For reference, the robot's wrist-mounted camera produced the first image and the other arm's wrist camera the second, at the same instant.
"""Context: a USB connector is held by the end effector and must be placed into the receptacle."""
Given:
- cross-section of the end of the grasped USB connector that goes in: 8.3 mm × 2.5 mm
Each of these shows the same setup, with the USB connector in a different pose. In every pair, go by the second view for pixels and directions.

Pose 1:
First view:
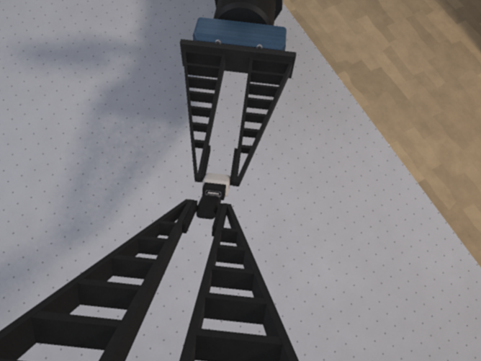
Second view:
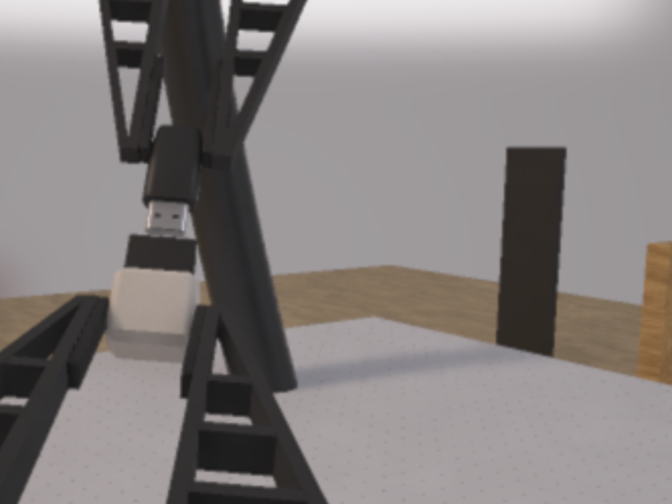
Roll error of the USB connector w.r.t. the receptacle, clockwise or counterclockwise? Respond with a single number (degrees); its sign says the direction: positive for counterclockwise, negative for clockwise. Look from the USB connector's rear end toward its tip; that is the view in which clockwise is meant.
0

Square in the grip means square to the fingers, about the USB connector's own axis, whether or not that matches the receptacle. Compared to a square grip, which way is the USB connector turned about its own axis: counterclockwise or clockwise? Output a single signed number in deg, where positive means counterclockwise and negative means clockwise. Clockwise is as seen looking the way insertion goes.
0

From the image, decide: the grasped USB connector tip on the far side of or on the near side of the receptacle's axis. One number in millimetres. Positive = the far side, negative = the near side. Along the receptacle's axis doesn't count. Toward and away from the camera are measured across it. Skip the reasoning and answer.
0

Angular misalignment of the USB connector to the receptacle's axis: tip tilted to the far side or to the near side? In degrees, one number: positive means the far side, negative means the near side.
0
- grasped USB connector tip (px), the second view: (165, 232)
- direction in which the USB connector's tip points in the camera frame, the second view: [-0.08, 0.85, -0.52]

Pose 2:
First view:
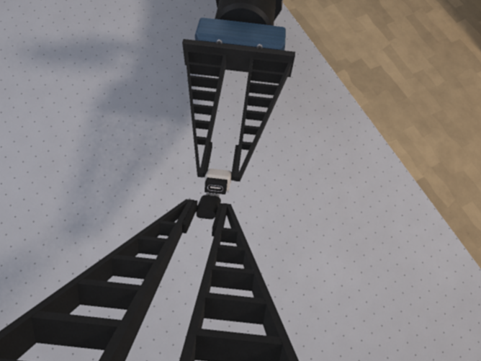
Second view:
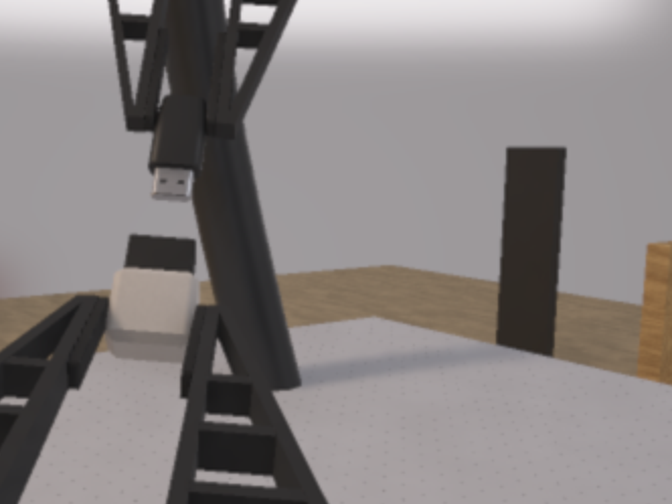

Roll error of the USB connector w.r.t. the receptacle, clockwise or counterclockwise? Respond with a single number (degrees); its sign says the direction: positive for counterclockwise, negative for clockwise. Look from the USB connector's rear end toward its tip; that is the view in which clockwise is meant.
0

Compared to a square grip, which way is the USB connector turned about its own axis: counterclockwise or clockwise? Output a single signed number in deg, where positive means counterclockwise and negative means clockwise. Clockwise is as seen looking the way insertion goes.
0

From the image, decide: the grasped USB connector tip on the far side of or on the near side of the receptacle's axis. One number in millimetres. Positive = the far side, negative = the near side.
0

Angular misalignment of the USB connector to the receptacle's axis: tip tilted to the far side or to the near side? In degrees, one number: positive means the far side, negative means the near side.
0
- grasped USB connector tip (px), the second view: (170, 198)
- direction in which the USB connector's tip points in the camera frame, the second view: [-0.08, 0.85, -0.52]

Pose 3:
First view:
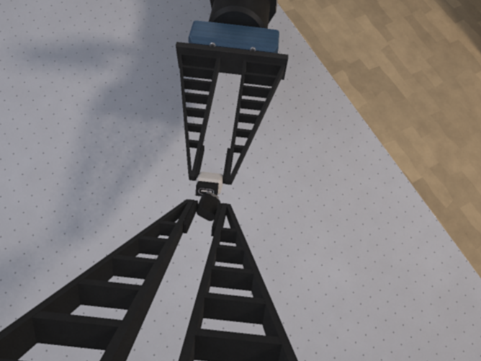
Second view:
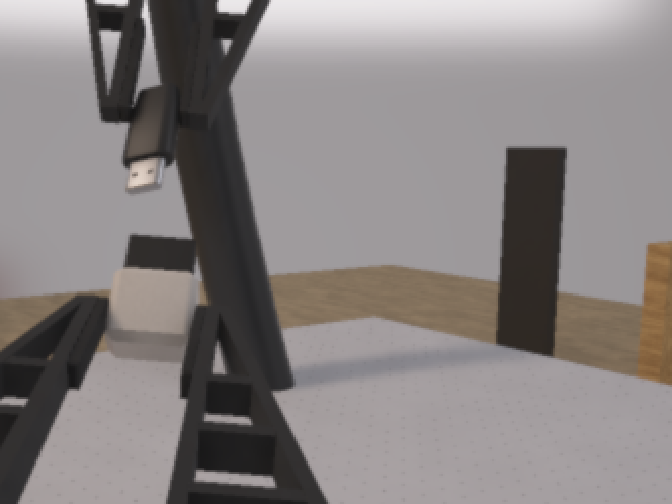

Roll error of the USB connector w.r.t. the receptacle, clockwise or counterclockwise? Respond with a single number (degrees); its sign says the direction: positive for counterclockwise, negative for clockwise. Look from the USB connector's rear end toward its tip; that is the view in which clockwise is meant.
-25

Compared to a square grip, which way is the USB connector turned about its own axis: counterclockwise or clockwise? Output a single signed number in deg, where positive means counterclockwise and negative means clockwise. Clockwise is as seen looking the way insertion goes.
-25

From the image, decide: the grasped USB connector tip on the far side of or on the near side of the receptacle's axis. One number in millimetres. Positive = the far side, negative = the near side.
-2

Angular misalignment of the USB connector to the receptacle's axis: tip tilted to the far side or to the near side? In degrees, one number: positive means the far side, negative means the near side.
0
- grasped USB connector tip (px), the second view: (143, 189)
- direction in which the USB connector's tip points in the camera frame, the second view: [-0.08, 0.85, -0.52]

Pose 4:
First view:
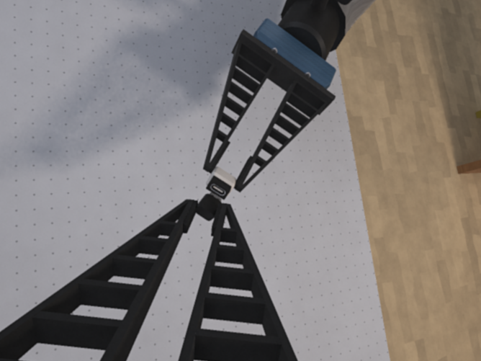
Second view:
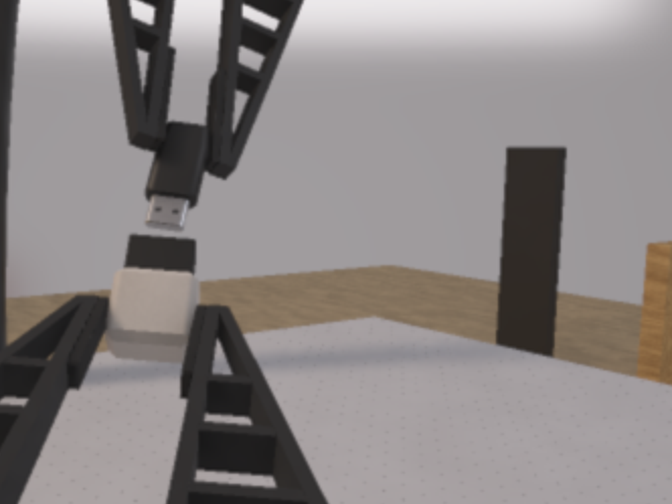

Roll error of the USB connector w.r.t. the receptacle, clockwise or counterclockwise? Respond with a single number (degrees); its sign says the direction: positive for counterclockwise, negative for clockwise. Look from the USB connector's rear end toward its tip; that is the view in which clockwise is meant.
-1

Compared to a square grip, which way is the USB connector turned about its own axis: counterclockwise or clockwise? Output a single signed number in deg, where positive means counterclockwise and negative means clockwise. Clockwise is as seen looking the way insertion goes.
-28

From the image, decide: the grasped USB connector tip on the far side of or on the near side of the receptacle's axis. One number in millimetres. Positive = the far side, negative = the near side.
2

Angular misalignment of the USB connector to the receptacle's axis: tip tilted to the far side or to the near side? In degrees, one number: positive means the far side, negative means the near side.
1
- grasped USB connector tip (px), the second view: (163, 227)
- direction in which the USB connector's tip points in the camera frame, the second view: [-0.16, 0.84, -0.51]

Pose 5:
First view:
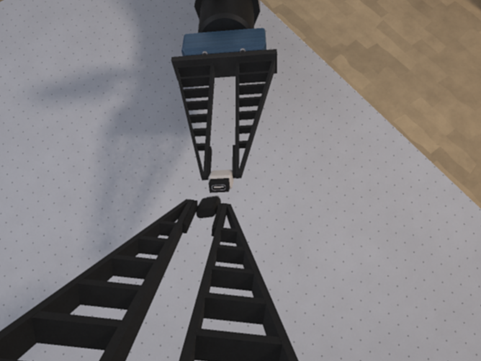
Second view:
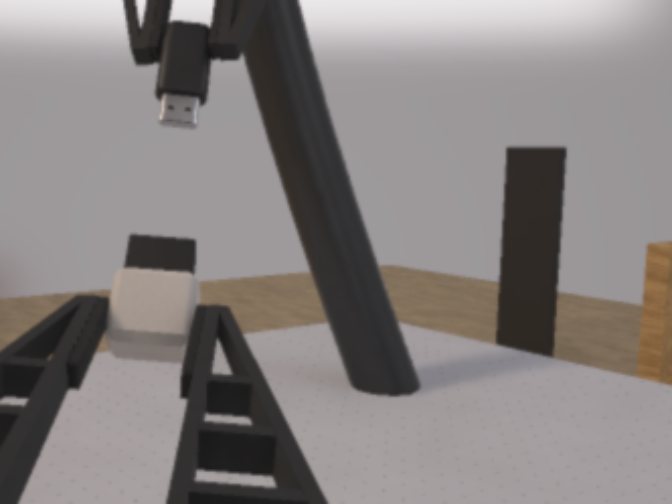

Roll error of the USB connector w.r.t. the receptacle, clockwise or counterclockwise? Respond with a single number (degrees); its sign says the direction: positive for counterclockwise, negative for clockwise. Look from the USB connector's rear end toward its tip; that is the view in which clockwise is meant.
4

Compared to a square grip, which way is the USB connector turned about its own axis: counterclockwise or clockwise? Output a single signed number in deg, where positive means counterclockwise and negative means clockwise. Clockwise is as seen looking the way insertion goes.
14

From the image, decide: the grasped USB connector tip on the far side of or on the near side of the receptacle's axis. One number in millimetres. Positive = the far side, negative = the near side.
-4

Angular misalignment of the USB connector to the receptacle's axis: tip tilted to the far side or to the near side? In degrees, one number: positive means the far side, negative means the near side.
5
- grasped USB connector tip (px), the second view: (177, 124)
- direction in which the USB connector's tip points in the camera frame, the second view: [-0.08, 0.89, -0.44]

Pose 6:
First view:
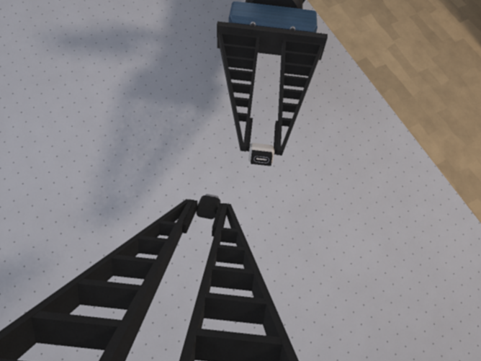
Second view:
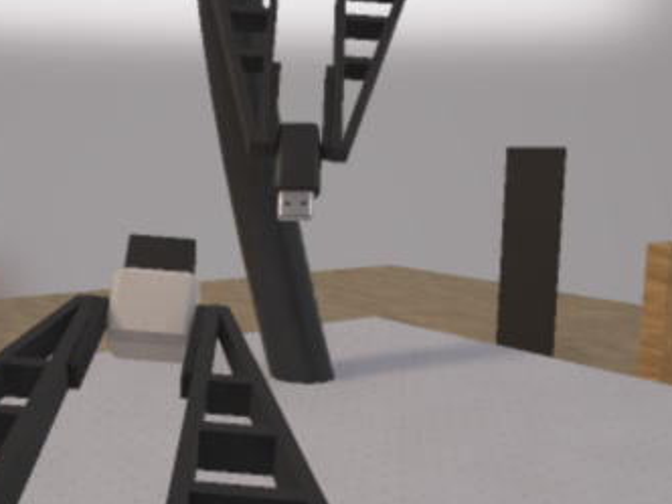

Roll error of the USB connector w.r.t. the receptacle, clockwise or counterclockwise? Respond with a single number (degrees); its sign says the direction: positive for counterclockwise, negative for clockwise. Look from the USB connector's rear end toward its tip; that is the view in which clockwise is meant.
-5

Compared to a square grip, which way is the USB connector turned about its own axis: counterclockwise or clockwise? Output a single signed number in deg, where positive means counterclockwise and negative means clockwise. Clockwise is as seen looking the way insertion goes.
-5

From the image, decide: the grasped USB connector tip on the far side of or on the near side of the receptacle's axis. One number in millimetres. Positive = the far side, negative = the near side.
18

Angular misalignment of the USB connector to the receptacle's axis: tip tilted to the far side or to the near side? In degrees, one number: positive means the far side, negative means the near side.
2
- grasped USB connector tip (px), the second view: (295, 218)
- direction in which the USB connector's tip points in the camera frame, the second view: [-0.07, 0.87, -0.49]
